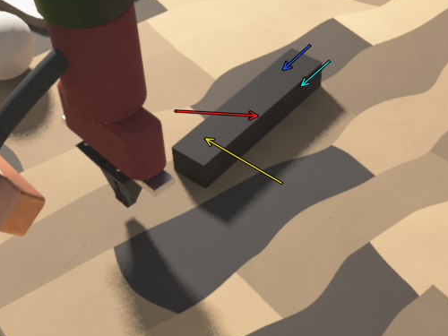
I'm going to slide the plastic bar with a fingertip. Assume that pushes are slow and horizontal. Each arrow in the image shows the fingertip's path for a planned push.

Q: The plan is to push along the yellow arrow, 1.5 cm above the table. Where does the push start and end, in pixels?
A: From (281, 183) to (206, 138)

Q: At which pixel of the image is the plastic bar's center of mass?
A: (251, 114)

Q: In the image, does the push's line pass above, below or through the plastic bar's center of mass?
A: Below it

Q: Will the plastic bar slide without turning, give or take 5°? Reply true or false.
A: false
